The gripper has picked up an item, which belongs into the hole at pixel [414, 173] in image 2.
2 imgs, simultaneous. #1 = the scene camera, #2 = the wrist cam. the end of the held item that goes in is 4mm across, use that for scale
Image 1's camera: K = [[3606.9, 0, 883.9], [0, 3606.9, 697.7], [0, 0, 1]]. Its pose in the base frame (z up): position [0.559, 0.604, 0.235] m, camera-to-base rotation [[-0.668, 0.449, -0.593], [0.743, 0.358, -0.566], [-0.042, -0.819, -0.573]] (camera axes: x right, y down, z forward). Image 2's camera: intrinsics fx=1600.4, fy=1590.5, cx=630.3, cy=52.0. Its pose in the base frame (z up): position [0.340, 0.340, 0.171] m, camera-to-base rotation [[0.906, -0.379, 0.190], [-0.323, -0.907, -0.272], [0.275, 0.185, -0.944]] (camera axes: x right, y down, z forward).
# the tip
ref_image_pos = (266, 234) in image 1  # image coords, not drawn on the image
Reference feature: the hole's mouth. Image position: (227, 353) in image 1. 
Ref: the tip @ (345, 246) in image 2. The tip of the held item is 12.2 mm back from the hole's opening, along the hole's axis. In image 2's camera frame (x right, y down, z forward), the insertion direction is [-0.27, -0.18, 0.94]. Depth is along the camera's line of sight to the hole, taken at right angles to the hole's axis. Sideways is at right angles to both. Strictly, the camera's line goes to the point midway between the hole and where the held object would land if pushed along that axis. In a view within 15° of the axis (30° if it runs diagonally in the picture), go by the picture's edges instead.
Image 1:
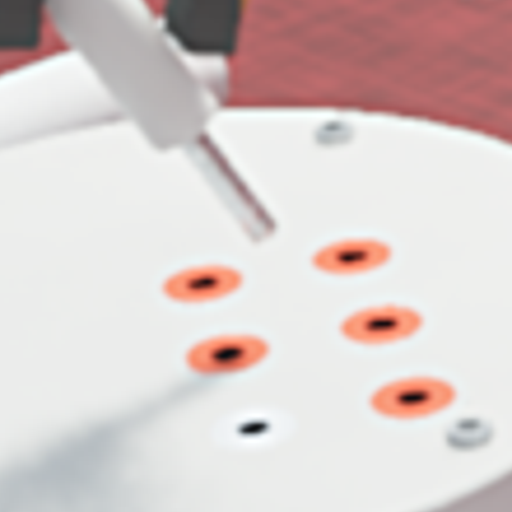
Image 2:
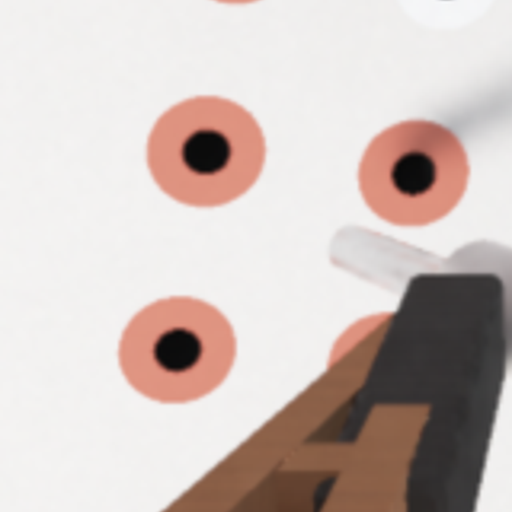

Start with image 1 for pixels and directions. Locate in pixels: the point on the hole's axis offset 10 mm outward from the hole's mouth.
(214, 276)

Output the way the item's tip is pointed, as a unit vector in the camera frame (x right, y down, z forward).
[0.41, 0.60, 0.69]

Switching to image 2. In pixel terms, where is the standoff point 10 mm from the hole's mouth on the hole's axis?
(431, 204)

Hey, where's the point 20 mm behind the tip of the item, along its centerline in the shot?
(492, 305)

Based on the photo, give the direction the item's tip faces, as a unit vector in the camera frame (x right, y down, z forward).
[-0.66, -0.12, 0.74]

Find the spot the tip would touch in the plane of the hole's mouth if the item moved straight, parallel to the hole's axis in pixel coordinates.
(330, 205)

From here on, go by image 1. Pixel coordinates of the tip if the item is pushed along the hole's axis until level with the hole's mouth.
(280, 328)

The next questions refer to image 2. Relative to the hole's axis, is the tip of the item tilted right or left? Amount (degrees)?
Left, 24°

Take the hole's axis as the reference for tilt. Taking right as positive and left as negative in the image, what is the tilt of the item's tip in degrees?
-24°

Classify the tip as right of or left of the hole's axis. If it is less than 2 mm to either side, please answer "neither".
Left
